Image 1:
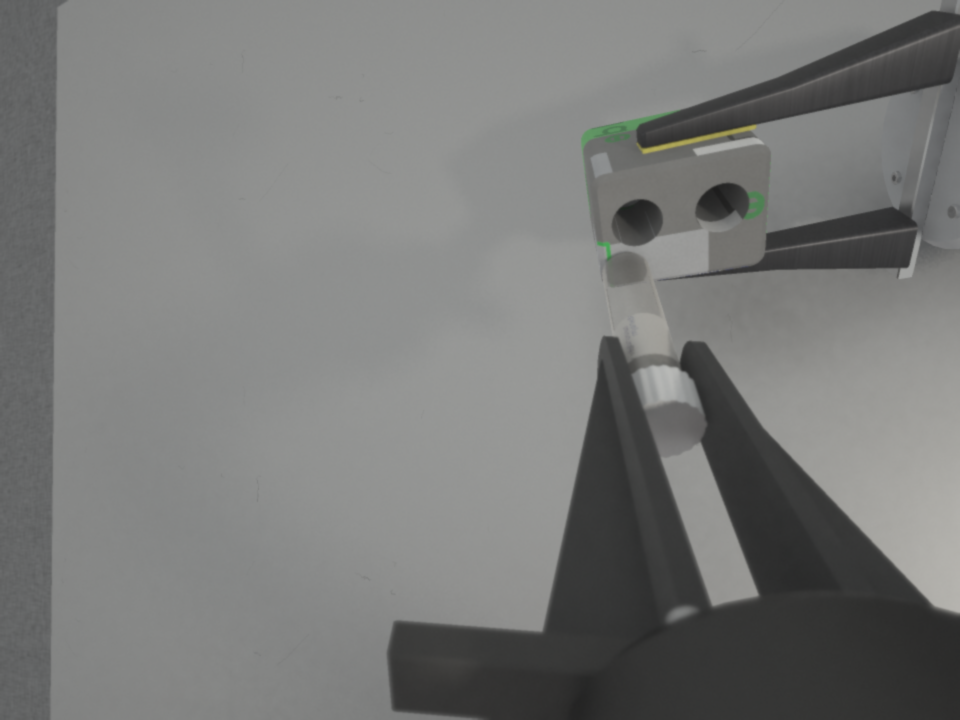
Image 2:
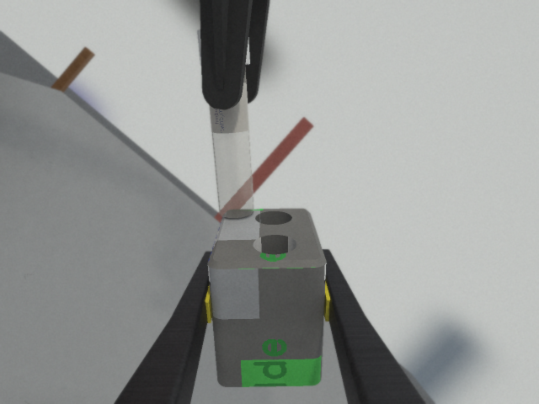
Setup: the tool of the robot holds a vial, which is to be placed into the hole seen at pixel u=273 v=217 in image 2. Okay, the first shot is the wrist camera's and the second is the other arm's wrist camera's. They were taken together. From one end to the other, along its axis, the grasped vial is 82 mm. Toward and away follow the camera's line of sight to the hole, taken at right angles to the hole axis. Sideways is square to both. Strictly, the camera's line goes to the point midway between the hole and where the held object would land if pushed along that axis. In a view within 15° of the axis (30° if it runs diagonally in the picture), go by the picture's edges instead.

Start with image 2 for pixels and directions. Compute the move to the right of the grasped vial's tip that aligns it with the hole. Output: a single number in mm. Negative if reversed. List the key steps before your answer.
Tip at (236, 213), hole at (273, 217)
Gap along the axis ≈ 0.4 mm
Pushed straight in, it lands at (236, 214)
Its miss has a component of 36.5 px to the left
Scale that way ≈ 2.05 px/mm
Offset = 36.5 / 2.05 = 17.8 mm
So: 17.8
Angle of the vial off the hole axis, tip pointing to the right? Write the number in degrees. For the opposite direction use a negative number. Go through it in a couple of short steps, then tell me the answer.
Tip at (236, 213)
30 mm back along its center line: (232, 153)
If it were straight, that would be at (233, 153)
The difference has a component of 1.6 px to the left
At about 2.14 px/mm, that's 1.6 / 2.14 = 0.7 mm
Its tail end leans asin(0.7 / 30) = 1° that way, so its tip points to the right
So: 1
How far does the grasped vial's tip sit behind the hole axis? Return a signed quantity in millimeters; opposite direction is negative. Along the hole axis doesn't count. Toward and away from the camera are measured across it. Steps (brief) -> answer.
Image 2: tip at (236, 213), hole at (273, 217)
Image 1: tip at (625, 271), hole at (637, 223)
Let g be the gap along the axis, d the offset away from image 2's camera, and s the offset to the right in image 2
s ≈ -17.8 mm
In image 2 it looks 2.3 mm out along the axis: 0.93 g + 0.37 d + 0.02 s = 2.3
In image 1 it looks -9.4 mm across the axis (right is positive): -0.98 d + 0.18 s = -9.4
Solving: g = 0.3 mm, d = 6.3 mm
So: 6.3
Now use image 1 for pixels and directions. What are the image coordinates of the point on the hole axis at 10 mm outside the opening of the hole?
(641, 235)
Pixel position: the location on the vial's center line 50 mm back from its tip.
(645, 353)
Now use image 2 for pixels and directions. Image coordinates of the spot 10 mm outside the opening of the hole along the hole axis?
(273, 197)
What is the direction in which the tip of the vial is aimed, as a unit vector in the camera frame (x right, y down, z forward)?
[0.04, 0.95, 0.32]
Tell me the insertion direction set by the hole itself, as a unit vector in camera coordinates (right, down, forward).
[0.02, 0.95, 0.33]
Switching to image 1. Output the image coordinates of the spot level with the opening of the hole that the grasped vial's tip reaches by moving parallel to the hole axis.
(625, 270)
